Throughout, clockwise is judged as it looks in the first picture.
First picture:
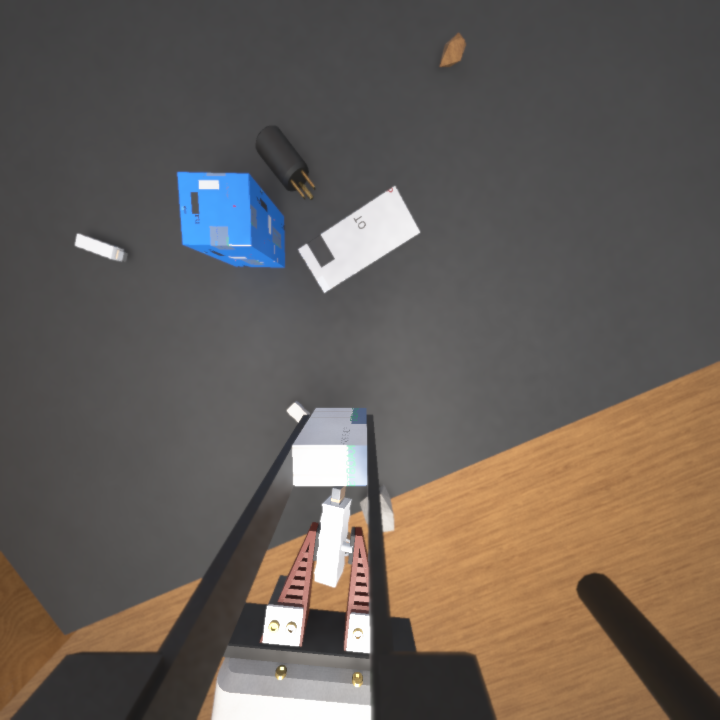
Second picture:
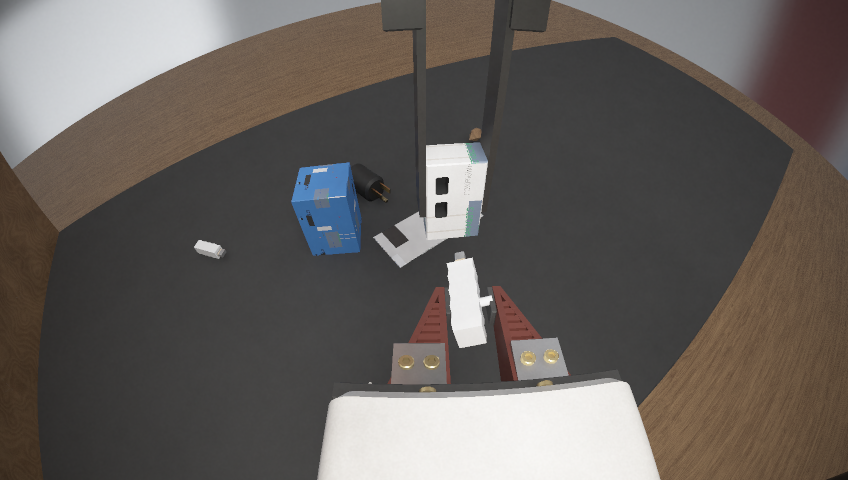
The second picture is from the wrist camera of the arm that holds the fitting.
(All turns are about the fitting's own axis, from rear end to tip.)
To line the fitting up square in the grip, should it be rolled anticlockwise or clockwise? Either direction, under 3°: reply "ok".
anticlockwise

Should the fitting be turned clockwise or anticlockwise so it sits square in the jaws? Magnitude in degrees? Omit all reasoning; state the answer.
anticlockwise, 15.7°
